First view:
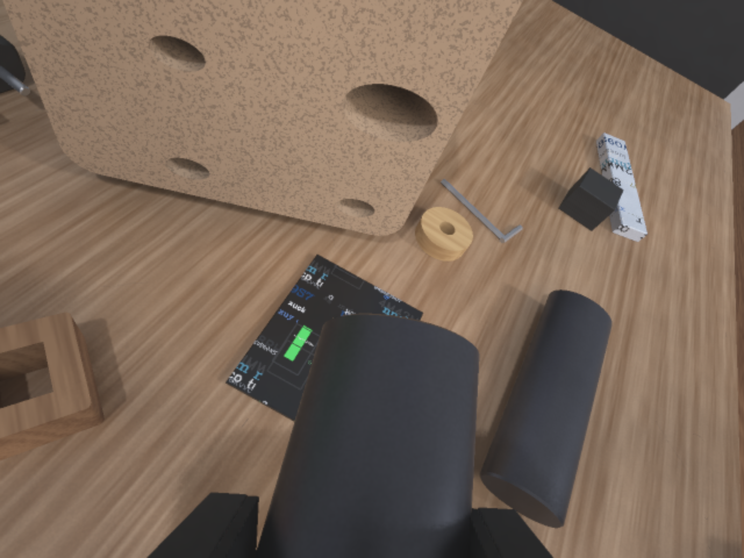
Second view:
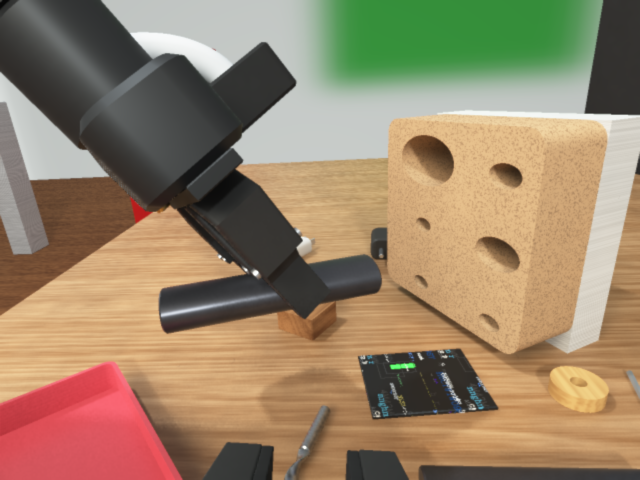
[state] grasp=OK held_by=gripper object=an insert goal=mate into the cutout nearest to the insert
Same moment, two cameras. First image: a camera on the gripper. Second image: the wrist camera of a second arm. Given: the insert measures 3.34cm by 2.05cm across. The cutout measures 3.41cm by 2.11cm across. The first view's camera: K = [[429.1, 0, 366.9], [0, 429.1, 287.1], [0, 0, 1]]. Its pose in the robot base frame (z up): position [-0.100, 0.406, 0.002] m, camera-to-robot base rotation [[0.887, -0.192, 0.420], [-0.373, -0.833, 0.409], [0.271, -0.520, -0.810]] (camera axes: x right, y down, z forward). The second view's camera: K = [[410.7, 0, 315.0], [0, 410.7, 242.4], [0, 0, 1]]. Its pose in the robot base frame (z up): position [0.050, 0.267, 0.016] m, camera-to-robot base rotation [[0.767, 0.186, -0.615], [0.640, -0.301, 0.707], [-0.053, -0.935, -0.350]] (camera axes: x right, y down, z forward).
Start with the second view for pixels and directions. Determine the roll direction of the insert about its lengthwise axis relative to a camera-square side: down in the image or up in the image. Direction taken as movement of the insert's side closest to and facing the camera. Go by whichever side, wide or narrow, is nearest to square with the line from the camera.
Down
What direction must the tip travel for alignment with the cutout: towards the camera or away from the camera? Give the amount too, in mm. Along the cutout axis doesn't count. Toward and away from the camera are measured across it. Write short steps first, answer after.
The second view: tip at (369, 273), cutout at (496, 254)
The first view: tip at (399, 340), cutout at (390, 114)
Let g be the gap along the axis, d the offset away from the second view's camera, and s the offset downward in the second view
s ≈ -7.7 mm
In the second view it looks 61.0 mm out along the axis: 0.71 g + 0.7 d + 0.01 s = 61.0
In the first view it looks 3.4 mm across the axis (right is positive): -0.97 d + 0.22 s = 3.4
Solving: g = 91.2 mm, d = -5.3 mm
So: 5.3 mm away
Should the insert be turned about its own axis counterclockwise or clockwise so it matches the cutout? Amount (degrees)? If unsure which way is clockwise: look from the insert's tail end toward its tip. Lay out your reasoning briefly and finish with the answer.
Across its tip, its midline runs from (367, 255) to (371, 290)
Matched to the cutout, that would run from (369, 256) to (369, 289)
So it's rolled about 15° counterclockwise
So: 15° clockwise
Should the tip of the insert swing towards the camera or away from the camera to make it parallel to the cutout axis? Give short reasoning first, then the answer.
Tip at (369, 273)
50 mm back along its center line: (275, 290)
If it were straight, that would be at (279, 296)
The difference has a component of 3.6 px away from the camera
At about 0.54 px/mm, that's 3.6 / 0.54 = 6.7 mm
Its tail end leans asin(6.7 / 50) = 8° that way, so its tip points towards the camera
So: Away
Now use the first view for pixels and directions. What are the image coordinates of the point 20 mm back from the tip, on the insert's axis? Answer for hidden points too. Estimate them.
(383, 433)
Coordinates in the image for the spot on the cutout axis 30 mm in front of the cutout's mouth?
(388, 174)
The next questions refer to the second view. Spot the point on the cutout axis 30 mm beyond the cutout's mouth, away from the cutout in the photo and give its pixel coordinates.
(458, 264)
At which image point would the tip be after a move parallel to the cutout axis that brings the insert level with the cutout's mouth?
(498, 240)
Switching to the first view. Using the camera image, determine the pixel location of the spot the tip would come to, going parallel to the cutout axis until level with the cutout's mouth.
(401, 91)
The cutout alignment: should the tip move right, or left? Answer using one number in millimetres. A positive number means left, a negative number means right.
3.6
